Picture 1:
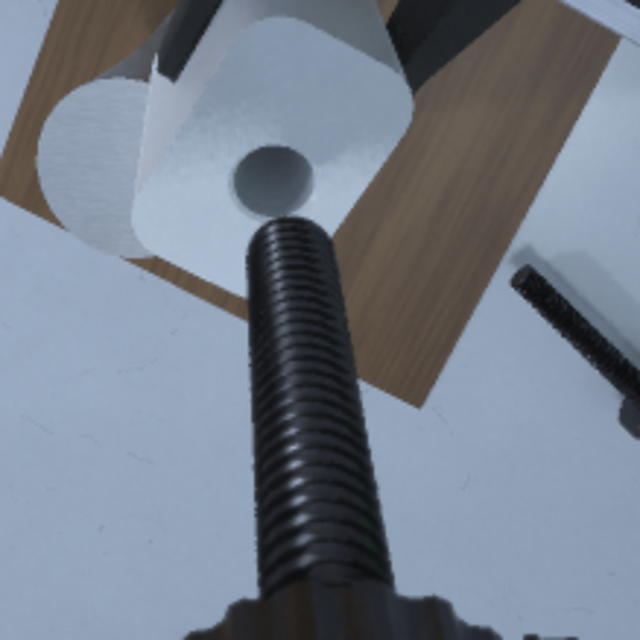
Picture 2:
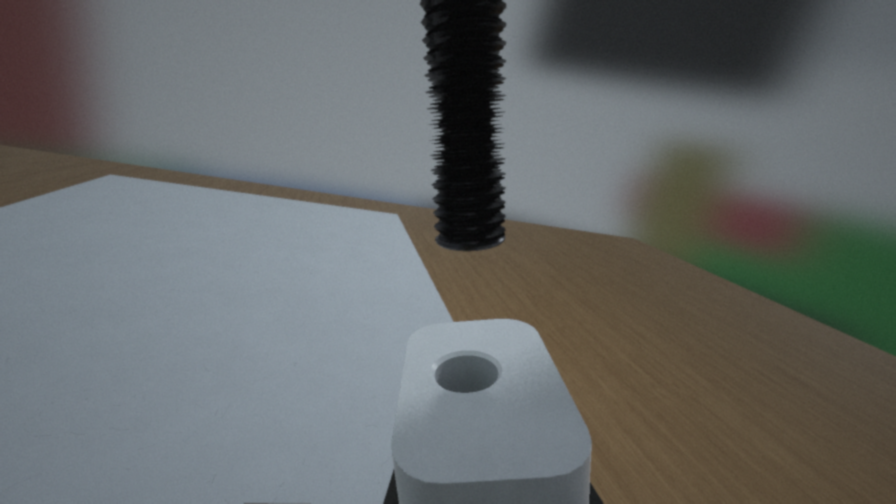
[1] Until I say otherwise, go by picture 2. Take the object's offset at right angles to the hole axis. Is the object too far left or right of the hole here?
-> right

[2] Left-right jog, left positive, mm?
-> 2.3 mm

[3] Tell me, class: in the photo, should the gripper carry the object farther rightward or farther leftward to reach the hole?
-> It should carry it farther leftward.

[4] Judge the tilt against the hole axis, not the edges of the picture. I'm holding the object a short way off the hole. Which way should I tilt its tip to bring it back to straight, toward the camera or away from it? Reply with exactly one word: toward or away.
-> toward

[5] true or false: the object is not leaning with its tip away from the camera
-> false

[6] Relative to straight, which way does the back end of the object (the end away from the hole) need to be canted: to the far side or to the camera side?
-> Far side

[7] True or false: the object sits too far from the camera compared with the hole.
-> False
